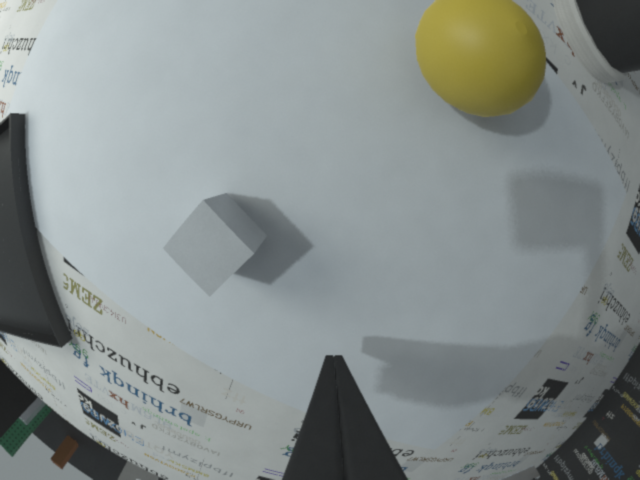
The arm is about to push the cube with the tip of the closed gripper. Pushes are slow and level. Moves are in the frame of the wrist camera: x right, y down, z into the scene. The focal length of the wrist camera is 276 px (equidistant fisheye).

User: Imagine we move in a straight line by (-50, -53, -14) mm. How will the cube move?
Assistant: It slides along with almost no turn.

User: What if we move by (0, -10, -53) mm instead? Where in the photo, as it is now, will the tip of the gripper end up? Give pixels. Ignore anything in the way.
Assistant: (341, 403)

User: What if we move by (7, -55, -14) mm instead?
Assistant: (353, 258)

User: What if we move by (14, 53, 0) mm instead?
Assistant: (355, 438)

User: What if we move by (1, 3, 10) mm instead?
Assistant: (334, 360)

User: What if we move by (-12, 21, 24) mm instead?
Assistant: (311, 376)
